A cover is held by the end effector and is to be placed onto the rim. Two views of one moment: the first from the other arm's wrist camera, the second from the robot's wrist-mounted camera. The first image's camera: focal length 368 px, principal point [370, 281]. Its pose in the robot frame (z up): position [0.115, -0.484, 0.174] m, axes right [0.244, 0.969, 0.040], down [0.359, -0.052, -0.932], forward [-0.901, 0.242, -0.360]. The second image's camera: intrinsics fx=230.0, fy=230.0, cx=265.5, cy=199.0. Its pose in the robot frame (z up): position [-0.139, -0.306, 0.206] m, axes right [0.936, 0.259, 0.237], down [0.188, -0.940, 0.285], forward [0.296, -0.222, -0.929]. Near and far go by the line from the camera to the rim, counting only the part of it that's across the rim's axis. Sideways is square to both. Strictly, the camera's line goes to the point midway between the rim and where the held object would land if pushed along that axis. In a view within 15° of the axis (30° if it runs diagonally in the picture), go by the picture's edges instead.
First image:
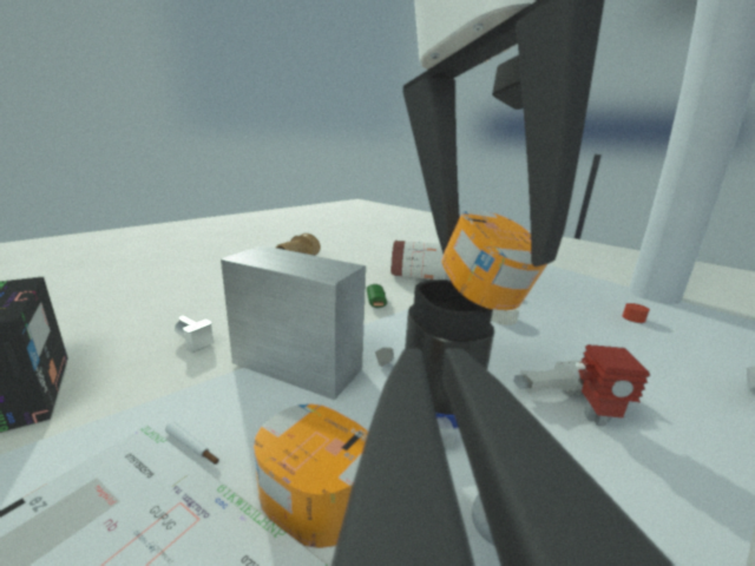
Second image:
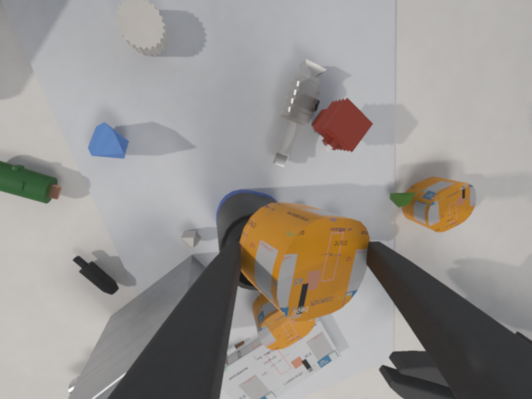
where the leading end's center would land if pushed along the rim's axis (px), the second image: [279, 235]
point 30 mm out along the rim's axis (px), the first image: [458, 250]
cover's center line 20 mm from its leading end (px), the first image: [494, 254]
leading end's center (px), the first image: [480, 279]
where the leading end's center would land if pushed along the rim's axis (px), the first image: [478, 293]
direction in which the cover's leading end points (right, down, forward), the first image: [-0.25, 0.78, 0.58]
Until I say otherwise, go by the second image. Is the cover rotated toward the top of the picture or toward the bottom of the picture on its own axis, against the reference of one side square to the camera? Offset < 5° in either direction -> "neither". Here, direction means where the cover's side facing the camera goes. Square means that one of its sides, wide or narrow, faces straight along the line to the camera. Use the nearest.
down
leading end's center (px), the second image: [284, 243]
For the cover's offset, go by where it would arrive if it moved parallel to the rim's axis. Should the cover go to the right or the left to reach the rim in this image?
The left
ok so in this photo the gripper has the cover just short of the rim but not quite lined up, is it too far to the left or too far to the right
too far to the right
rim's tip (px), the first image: [452, 294]
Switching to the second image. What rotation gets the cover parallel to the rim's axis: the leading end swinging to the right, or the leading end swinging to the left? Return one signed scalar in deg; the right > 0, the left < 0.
19
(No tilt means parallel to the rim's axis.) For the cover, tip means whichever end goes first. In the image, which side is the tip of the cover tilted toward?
Left
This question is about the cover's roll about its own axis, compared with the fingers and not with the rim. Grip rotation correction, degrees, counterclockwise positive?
+12°
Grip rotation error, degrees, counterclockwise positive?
-12°
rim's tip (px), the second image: [271, 261]
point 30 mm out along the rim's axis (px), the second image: [286, 292]
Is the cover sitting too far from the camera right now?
No
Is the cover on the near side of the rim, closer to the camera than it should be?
Yes
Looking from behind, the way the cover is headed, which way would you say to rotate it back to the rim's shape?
Clockwise.
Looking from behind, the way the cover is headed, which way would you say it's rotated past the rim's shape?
Counterclockwise.
